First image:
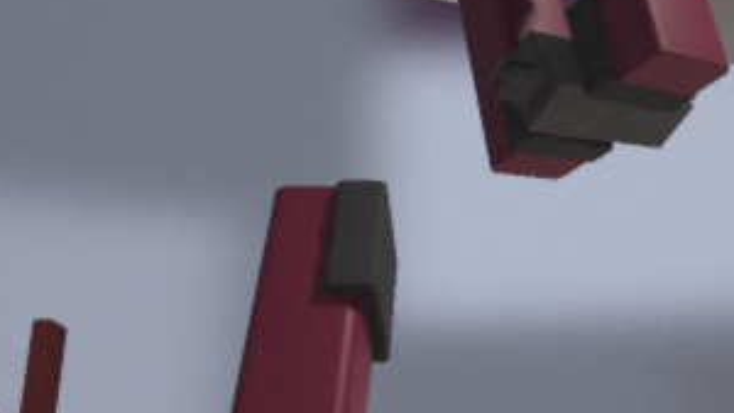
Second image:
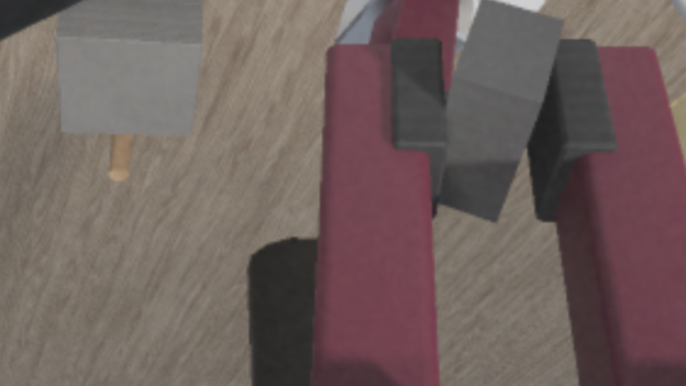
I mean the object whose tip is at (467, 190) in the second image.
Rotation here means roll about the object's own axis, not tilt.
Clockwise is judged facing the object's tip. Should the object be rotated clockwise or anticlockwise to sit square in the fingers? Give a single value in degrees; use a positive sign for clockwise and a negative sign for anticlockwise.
19.2
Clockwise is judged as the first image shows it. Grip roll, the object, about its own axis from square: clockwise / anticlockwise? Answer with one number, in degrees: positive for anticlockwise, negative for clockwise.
19.2
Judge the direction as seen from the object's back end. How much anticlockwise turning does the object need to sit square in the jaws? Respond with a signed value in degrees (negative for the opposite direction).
19.2
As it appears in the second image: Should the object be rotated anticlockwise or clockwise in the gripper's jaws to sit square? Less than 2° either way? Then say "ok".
Anticlockwise
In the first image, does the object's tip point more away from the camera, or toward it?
Toward
